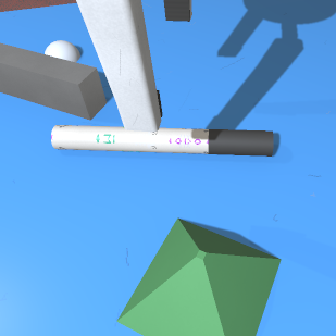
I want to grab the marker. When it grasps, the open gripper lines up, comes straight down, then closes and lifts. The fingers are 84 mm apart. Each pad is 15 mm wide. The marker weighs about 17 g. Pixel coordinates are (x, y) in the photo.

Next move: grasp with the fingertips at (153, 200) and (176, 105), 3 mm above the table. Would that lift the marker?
Yes
